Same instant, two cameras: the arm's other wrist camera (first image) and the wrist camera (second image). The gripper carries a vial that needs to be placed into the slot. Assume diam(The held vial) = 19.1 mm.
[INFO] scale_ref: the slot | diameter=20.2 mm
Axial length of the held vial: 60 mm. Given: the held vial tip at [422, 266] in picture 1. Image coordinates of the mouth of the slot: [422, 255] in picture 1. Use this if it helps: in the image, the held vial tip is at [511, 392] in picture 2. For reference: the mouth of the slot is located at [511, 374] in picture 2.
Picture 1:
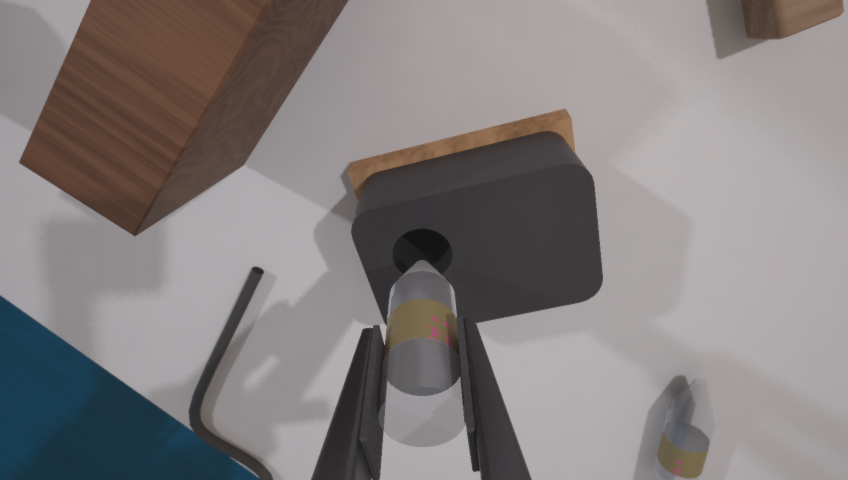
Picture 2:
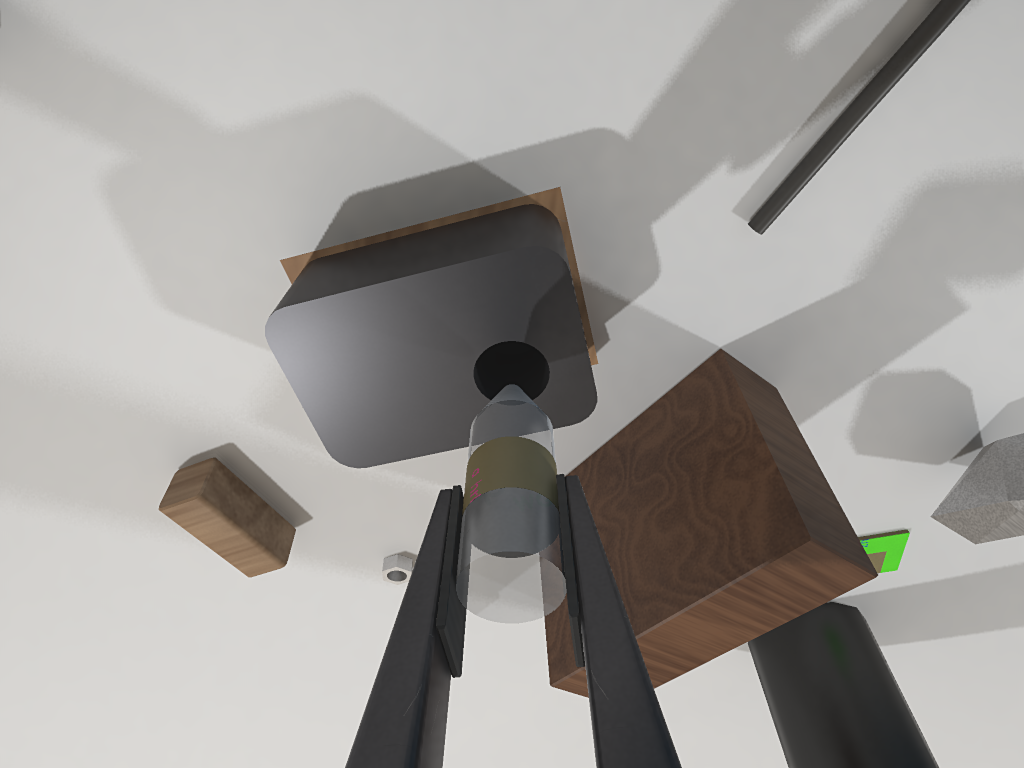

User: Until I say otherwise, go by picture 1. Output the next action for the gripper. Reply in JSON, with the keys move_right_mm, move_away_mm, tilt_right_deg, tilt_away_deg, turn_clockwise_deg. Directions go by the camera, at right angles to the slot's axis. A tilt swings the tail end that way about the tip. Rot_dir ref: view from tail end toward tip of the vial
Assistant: {"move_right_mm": 0.1, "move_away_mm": 0.5, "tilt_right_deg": 0, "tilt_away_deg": 0, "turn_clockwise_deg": 0}
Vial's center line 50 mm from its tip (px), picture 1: [422, 382]
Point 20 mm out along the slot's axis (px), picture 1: [422, 290]
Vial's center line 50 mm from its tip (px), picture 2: [511, 542]
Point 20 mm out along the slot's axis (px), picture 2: [511, 419]
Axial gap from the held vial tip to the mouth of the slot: 8 mm
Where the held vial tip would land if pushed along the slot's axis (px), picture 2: [511, 375]
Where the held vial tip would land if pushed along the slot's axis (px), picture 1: [422, 253]
